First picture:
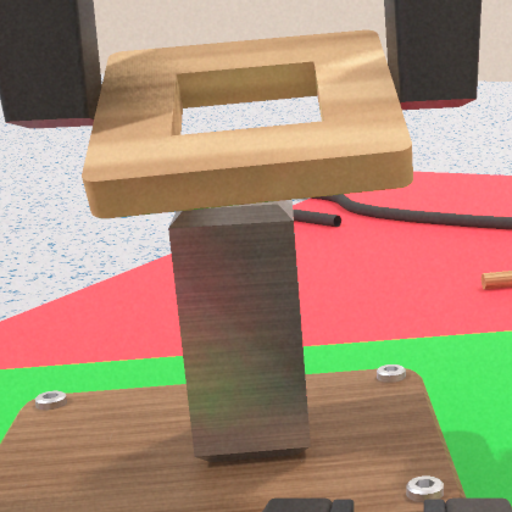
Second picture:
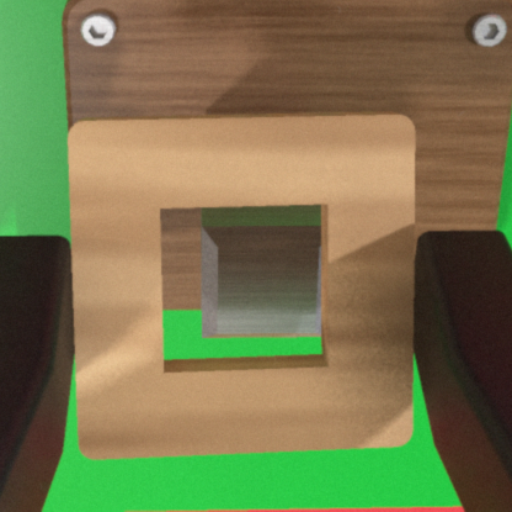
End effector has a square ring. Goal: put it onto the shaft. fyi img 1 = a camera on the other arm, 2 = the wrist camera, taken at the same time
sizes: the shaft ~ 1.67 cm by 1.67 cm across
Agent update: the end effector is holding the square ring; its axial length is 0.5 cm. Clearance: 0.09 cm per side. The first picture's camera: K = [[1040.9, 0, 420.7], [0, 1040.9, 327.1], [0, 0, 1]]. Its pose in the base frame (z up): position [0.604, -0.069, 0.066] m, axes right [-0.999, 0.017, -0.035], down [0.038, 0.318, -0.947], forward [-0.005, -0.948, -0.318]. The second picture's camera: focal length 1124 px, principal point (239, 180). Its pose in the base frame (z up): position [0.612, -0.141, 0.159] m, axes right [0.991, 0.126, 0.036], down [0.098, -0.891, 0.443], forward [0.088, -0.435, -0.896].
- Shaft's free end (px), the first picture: (232, 197)
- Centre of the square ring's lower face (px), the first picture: (252, 132)
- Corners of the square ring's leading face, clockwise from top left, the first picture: (116, 86), (378, 62), (415, 187), (89, 221)
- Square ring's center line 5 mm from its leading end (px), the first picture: (246, 96)
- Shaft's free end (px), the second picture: (267, 291)
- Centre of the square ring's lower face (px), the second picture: (241, 278)
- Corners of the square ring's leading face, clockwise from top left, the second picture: (70, 117), (404, 110), (402, 430), (81, 443)
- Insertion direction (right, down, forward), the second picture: [-0.04, -0.44, 0.90]
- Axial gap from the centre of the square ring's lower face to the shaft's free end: 10.1 mm
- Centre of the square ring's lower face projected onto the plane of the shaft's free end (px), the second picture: (238, 236)
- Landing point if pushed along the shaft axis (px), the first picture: (258, 207)

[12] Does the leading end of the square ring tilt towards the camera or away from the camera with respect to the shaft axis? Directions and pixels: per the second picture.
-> Away

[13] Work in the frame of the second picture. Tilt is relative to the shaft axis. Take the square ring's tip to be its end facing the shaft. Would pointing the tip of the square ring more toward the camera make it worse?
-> No

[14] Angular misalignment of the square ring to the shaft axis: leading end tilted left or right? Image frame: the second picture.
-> Left

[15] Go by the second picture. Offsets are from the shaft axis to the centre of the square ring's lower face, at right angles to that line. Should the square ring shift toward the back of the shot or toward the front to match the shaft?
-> Toward the back

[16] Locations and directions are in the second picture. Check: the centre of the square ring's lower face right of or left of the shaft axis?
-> Left

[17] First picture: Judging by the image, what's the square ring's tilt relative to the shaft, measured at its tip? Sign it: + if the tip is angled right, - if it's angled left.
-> 3.2°
